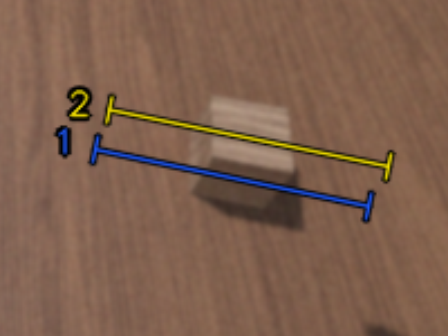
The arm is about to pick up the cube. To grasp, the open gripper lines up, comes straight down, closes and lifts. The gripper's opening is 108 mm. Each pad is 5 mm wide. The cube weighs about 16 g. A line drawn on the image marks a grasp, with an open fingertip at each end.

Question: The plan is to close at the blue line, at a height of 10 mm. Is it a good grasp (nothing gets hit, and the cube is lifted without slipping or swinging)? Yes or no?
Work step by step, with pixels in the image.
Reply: Open fingertips: (95, 149) and (368, 206)
Way in: clear.
The fingers overlap it by 20 mm from their tips.
Width at the pads: 29 mm
Once gripped, the pads press on it head-on.
Weight: about 16 g
Center of mass: (237, 151), 10 mm horizontally from the middle of where it's gripped
The pads can hold that.
Answer: Yes
